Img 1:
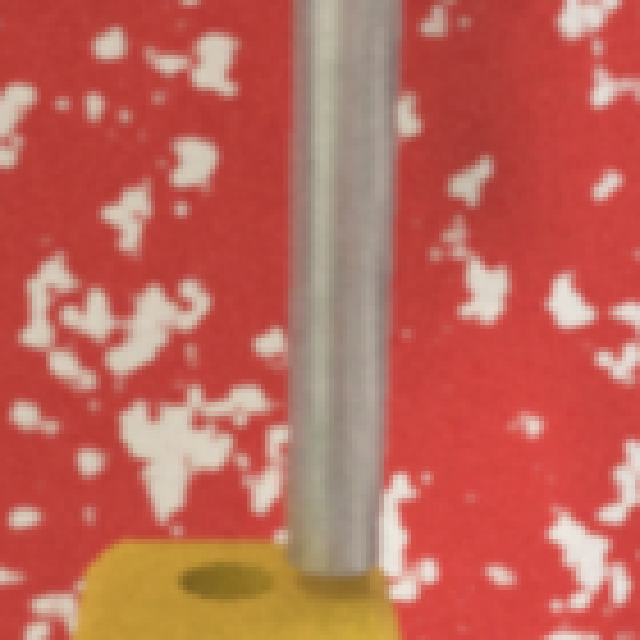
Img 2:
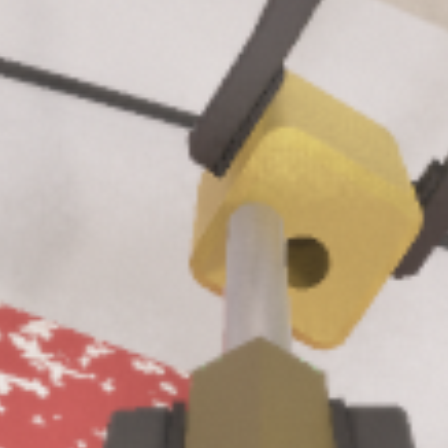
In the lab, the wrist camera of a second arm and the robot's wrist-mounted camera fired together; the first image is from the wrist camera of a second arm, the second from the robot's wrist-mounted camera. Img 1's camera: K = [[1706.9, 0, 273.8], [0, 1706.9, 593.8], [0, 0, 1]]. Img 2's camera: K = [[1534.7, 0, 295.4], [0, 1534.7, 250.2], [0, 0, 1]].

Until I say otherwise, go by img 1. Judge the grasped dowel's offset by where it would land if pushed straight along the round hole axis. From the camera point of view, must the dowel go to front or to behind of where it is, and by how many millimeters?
To behind, 1.2 mm
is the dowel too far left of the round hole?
no
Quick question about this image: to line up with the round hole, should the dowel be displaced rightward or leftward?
It should be displaced leftward.
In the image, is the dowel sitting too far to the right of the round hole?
Yes
